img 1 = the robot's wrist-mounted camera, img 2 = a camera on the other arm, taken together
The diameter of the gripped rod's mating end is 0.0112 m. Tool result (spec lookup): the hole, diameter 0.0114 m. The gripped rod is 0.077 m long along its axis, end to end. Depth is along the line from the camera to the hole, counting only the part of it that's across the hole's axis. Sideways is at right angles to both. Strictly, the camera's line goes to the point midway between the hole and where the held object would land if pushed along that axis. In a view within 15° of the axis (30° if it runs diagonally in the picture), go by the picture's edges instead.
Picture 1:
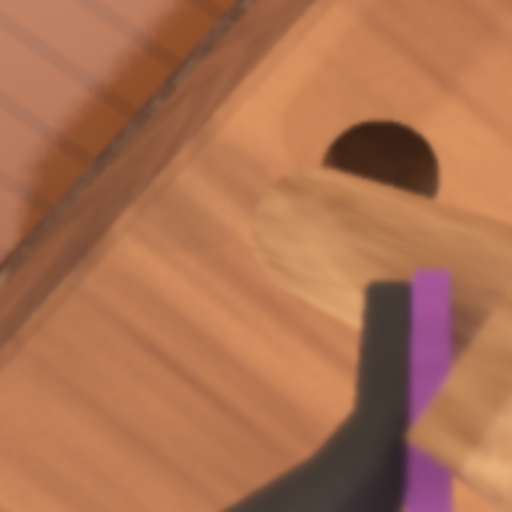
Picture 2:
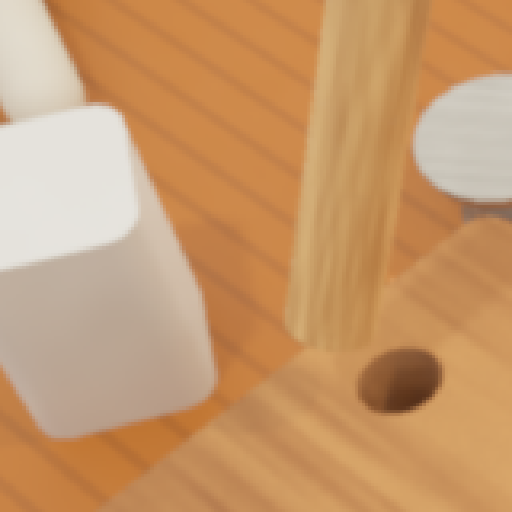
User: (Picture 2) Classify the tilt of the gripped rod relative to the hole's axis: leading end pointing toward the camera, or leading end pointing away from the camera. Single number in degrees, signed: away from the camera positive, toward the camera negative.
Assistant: -5
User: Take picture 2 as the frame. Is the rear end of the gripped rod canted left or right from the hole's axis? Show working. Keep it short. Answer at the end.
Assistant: Leading end at [330, 324]
30 mm back along its center line: [362, 113]
If it were straight, that would be at [253, 144]
The difference has a component of 113.4 px right
At about 8.97 px/mm, that's 113.4 / 8.97 = 12.6 mm
Its rear end leans asin(12.6 / 30) = 25° that way, so its leading end points left
Final answer: Right
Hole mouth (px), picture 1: [380, 176]
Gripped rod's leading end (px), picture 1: [313, 230]
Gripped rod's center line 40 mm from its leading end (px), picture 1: [481, 300]
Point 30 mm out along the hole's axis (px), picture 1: [369, 313]
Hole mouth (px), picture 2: [400, 380]
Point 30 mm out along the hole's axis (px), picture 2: [333, 213]
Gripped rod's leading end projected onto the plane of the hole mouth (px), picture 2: [356, 386]
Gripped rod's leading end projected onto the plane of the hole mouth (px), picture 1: [321, 182]
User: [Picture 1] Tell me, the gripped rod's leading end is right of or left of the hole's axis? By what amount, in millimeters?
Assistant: Left, 5.5 mm
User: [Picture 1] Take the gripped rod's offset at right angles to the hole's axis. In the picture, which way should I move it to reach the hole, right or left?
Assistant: right
